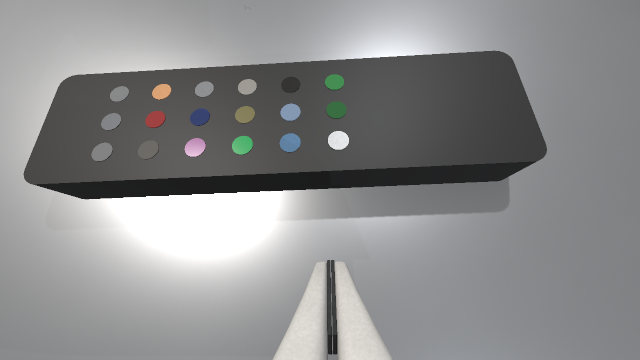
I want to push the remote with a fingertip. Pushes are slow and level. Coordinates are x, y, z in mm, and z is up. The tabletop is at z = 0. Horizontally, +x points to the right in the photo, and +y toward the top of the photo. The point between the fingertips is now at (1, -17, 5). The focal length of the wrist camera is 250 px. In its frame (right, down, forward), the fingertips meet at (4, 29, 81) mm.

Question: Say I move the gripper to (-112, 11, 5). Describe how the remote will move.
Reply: It slides along with almost no turn.
